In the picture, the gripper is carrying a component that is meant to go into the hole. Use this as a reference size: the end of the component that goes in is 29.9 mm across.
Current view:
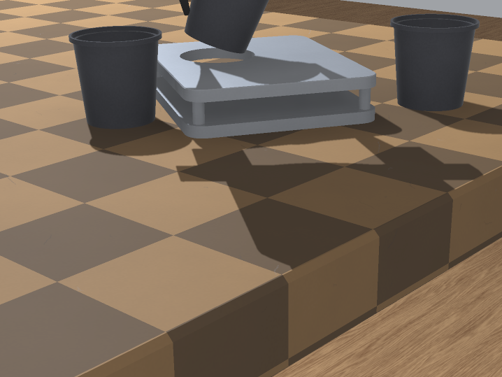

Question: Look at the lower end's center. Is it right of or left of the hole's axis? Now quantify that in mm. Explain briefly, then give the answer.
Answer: Lower end at (214, 41), hole at (217, 55)
Gap along the axis ≈ 7.3 mm
Pushed straight in, it lands at (215, 56)
Its miss has a component of 2.0 px left
Scale that way ≈ 2.13 px/mm
Offset = 2.0 / 2.13 = 0.9 mm
=> left, 0.9 mm
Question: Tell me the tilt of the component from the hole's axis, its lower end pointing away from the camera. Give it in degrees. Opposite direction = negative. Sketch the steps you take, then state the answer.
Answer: If it were straight, the component would be seen about 79° from end-on
It's seen about 80° from end-on
Its tail end leans 80 - 79 = 1° away from the camera, so its lower end points towards the camera
=> -1
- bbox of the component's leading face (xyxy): [184, 29, 245, 53]
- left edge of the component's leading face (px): (184, 30)
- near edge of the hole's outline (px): (217, 62)
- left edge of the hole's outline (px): (179, 55)
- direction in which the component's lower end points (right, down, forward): [-0.33, 0.89, 0.32]
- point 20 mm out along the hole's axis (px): (216, 12)
